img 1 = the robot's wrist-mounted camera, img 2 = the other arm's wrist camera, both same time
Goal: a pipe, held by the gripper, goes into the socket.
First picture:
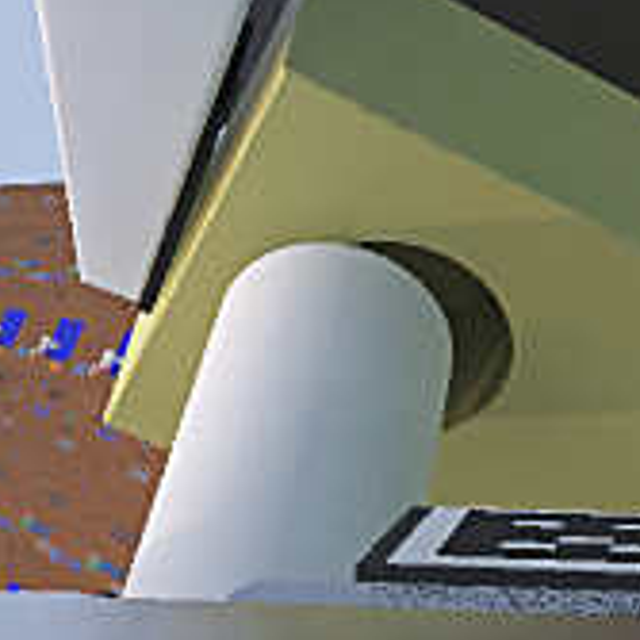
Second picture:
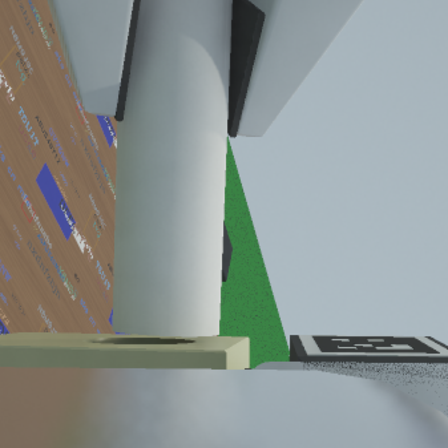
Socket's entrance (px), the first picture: x=393, y=343
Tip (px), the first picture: x=335, y=344
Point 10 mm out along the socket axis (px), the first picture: x=379, y=423
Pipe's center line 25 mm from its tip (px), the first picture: x=282, y=553
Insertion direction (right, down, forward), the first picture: [-0.01, -0.68, 0.74]
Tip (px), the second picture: x=166, y=332
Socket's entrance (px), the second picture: x=140, y=340
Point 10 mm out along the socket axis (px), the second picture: x=140, y=280
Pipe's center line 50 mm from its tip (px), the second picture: x=176, y=22
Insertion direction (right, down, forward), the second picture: [-0.02, 1.00, 0.09]
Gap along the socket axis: 1.5 mm
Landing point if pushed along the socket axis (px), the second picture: x=166, y=340
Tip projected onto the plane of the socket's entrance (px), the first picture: x=338, y=332
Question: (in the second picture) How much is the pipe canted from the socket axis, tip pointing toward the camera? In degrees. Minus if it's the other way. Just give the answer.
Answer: -1
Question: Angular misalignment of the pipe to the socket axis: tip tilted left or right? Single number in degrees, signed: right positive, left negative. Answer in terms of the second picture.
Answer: -1
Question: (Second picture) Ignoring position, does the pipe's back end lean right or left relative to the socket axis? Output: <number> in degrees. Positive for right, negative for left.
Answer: +1
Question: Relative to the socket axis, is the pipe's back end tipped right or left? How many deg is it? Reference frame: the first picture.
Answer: Left, 1 degree
